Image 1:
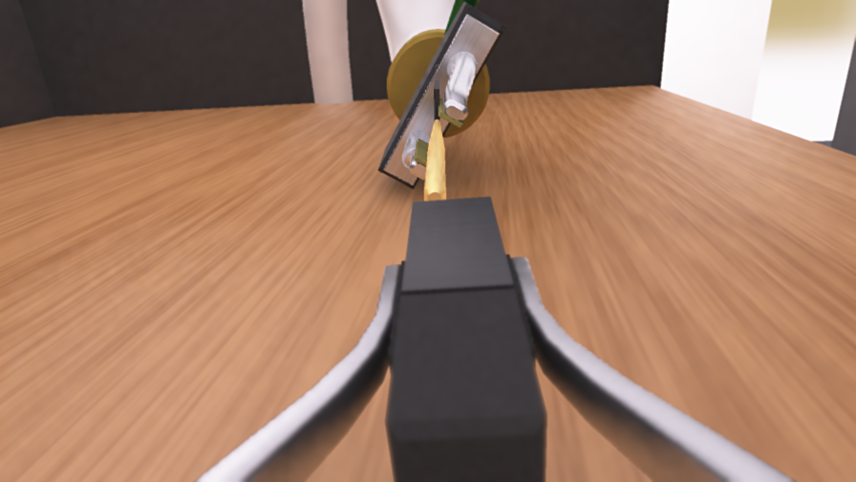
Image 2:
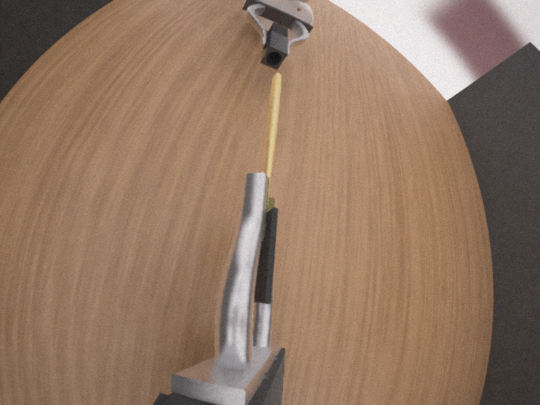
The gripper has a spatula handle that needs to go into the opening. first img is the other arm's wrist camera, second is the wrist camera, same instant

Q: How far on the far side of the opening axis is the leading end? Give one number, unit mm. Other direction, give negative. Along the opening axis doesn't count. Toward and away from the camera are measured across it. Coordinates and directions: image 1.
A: 0.1

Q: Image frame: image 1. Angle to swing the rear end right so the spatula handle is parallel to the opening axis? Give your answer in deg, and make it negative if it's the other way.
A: 0

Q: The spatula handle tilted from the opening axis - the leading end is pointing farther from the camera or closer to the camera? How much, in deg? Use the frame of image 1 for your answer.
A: Closer, 3°

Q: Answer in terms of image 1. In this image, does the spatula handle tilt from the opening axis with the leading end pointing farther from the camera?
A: No

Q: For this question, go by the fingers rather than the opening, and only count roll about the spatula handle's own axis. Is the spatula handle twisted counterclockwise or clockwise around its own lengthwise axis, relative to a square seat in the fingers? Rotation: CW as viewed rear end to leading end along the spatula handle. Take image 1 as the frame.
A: Clockwise

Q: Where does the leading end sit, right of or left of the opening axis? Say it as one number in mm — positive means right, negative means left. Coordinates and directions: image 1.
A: -4.3

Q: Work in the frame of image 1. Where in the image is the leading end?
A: (434, 201)

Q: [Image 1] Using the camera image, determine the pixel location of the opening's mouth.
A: (454, 239)

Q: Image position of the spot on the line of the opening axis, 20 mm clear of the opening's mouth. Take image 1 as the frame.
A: (451, 205)

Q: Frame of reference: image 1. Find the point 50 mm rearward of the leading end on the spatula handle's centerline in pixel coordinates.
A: (436, 155)

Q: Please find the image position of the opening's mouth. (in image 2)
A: (273, 58)

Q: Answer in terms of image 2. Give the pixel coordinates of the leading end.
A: (277, 75)

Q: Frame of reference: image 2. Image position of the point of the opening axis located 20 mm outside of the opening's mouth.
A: (272, 70)

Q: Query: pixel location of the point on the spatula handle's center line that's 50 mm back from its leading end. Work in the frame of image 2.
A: (272, 121)

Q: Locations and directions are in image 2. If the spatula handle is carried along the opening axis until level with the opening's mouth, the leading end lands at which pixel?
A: (278, 60)

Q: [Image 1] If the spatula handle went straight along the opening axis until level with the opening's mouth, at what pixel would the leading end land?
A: (434, 240)

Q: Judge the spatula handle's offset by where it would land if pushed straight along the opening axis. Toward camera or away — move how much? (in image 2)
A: 1.6 mm toward the camera.

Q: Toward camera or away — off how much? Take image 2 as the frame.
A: 1.6 mm away from the camera.

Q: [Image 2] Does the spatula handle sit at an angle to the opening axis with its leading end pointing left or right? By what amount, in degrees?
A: Right, 1°
